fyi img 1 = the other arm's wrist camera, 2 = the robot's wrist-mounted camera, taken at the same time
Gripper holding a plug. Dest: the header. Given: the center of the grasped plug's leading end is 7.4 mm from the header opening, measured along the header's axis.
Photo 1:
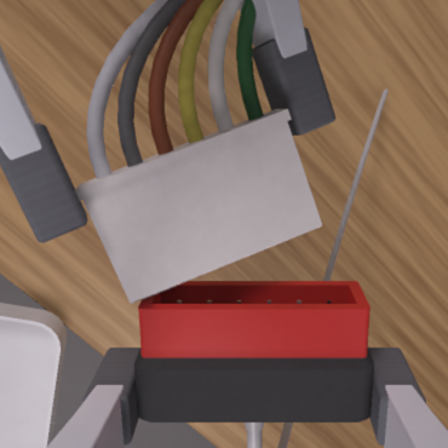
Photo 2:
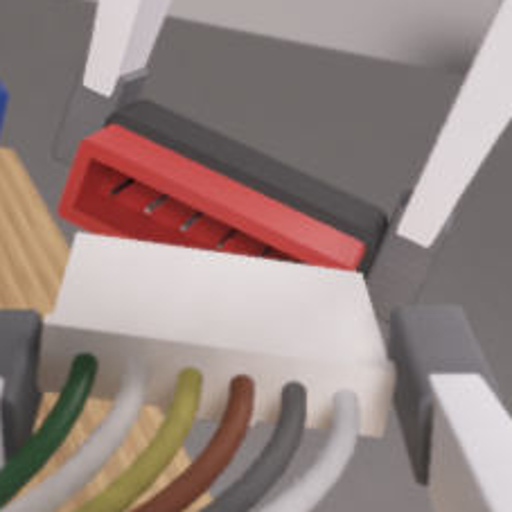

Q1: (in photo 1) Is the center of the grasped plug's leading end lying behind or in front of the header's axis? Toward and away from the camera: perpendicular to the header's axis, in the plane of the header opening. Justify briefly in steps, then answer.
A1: Photo 1: leading end at (225, 258), header at (254, 294)
Photo 2: leading end at (215, 279), header at (197, 240)
Let g be the gap along the axis, d the offset away from photo 1's camera, and s the offset to the right in photo 1
s ≈ -5.6 mm
In photo 1 it looks 6.9 mm out along the axis: 0.91 g + 0.42 d + 0.01 s = 6.9
In photo 2 it looks 1.9 mm out along the axis: 0.46 g + 0.82 d + 0.35 s = 1.9
Solving: g = 7.4 mm, d = 0.6 mm
Answer: Behind

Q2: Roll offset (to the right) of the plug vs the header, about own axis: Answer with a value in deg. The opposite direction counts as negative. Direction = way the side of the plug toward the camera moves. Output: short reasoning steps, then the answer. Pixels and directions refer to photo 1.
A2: Across its leading end, its midline runs from (131, 296) to (316, 221)
Matched to the header, that would run from (134, 289) to (320, 226)
So it's rolled about 11° to the right
Answer: 11

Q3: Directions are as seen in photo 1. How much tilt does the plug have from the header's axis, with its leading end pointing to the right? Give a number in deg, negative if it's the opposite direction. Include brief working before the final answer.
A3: Leading end at (225, 258)
20 mm back along its center line: (188, 163)
If it were straight, that would be at (224, 157)
The difference has a component of 36.3 px to the left
At about 5.38 px/mm, that's 36.3 / 5.38 = 6.7 mm
Its rear end leans asin(6.7 / 20) = 20° that way, so its leading end points to the right
Answer: 20

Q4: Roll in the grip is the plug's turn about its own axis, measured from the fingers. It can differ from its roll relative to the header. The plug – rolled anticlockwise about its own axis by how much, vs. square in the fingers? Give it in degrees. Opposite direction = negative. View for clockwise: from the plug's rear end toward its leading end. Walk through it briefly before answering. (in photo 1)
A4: Across its leading end, its midline runs from (131, 296) to (316, 221)
Square in the fingers, that would run from (132, 301) to (310, 218)
So it's rolled about 10° clockwise
Answer: -10

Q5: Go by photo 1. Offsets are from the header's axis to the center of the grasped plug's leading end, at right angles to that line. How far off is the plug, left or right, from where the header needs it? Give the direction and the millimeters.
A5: 5.6 mm left

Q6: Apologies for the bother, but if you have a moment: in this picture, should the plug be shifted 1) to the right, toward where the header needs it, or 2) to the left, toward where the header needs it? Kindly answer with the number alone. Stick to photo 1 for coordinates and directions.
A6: 1
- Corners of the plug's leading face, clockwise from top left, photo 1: (133, 289), (310, 217), (322, 226), (130, 304)
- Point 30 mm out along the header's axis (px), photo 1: (254, 143)
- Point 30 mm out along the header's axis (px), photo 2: (113, 324)
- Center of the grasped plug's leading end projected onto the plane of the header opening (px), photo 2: (231, 260)
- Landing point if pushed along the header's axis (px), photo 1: (226, 293)
